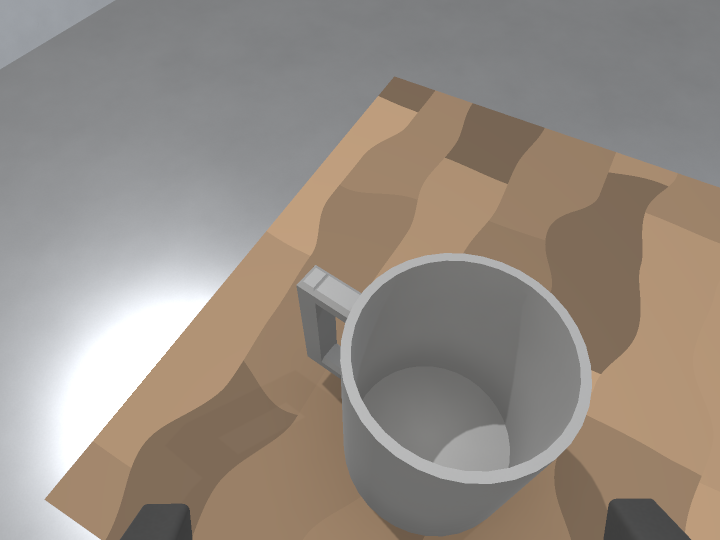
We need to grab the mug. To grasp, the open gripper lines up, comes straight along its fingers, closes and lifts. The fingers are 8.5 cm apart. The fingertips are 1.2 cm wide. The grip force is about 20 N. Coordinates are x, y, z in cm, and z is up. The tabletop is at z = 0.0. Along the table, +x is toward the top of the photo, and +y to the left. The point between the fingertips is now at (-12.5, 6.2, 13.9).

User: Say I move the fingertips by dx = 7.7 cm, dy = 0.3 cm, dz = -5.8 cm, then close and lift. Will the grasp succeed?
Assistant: Yes
